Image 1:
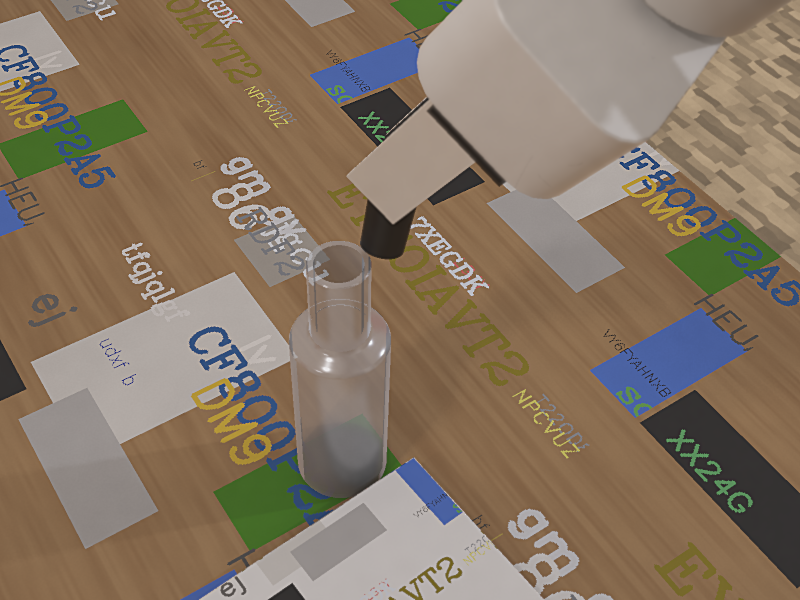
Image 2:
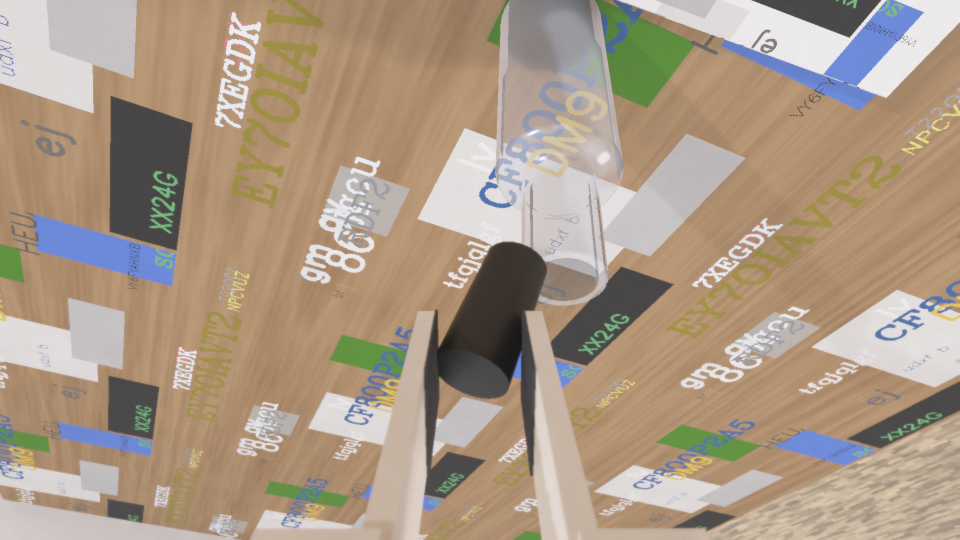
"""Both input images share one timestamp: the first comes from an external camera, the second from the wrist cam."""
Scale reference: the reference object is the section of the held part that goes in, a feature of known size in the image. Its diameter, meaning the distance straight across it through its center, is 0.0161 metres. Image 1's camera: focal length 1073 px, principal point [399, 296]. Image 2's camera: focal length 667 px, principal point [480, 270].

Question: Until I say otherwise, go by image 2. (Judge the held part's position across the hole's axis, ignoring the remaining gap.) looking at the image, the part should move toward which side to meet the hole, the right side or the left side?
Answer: the right side
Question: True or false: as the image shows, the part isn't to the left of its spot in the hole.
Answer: False
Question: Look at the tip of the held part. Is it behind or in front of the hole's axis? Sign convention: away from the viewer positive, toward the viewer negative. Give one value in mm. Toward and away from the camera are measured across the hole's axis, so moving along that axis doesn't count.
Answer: -10
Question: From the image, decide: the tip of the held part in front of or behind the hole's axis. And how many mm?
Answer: 10 mm in front
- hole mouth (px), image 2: [564, 280]
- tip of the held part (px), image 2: [516, 264]
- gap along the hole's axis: 3 mm
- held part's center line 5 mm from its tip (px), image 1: [385, 234]
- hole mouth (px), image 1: [338, 263]
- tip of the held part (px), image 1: [382, 246]
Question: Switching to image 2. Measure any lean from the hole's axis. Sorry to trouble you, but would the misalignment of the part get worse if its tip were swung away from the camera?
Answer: Yes
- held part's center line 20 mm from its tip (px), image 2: [489, 328]
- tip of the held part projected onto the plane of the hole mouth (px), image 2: [516, 255]
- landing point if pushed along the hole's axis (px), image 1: [382, 252]
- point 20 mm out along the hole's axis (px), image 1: [337, 221]
